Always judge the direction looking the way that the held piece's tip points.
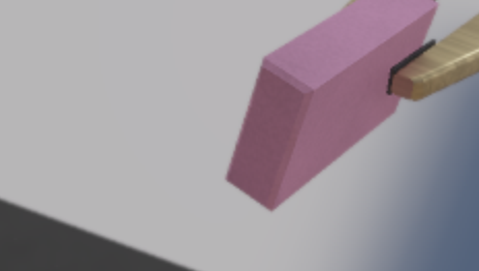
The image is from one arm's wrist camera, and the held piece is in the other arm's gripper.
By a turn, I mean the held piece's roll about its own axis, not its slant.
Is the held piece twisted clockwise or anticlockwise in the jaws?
anticlockwise
